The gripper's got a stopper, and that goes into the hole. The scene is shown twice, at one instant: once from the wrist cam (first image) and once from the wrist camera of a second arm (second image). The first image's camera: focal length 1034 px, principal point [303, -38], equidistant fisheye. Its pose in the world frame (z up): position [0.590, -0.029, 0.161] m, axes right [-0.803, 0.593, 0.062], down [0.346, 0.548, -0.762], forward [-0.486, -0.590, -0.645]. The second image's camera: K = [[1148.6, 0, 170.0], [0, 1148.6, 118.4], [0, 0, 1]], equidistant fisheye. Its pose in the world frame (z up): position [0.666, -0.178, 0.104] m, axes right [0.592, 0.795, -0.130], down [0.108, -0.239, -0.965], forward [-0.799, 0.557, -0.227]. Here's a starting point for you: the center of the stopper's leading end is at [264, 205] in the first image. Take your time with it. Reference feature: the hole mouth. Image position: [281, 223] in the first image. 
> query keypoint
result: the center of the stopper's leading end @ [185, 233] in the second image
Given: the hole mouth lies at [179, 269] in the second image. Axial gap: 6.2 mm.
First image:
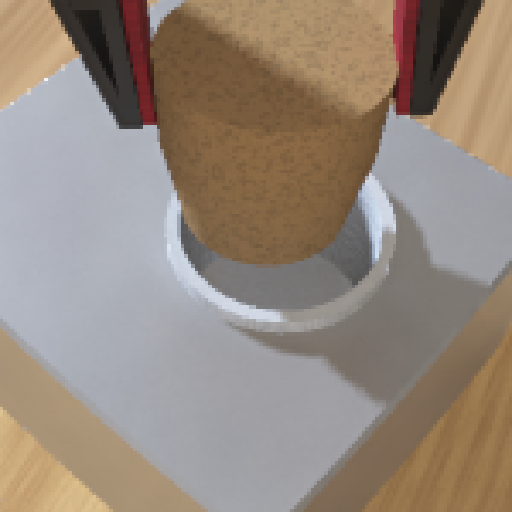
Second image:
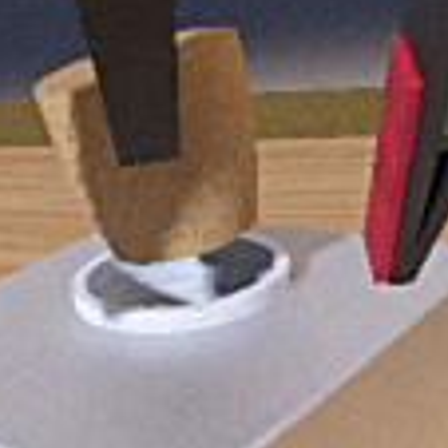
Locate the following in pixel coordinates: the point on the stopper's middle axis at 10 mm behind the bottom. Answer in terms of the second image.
[166, 166]

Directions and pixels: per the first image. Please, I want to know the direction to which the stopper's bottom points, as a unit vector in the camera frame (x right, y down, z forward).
[-0.07, 0.85, 0.53]

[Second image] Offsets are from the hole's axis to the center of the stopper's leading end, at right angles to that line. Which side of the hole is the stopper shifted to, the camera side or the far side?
The camera side, 3 mm.

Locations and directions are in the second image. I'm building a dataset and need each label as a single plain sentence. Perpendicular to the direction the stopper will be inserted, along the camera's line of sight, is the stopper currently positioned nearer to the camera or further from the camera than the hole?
It is positioned nearer to the camera.

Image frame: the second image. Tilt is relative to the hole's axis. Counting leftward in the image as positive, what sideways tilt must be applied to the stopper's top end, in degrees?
-8°

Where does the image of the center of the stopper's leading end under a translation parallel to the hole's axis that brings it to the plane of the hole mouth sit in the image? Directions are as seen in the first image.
[262, 232]

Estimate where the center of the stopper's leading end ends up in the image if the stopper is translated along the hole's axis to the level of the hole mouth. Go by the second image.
[191, 274]

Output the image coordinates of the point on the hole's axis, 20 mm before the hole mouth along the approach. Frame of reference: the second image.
[161, 134]

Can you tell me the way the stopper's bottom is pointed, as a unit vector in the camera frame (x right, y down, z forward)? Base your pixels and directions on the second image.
[0.27, 0.94, 0.21]

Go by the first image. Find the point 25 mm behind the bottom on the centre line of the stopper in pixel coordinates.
[275, 54]
